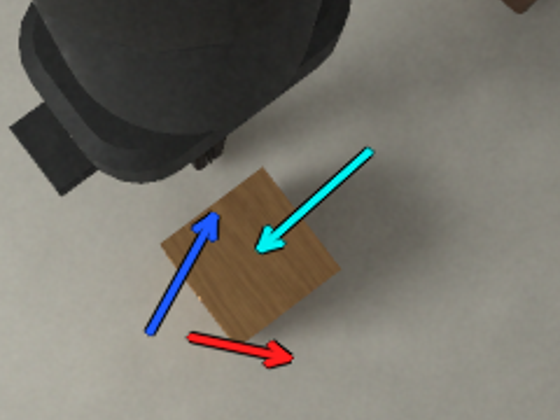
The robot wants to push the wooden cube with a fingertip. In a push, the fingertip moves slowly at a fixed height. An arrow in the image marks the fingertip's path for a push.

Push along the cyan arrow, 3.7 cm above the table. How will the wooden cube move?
It slides along with almost no turn.
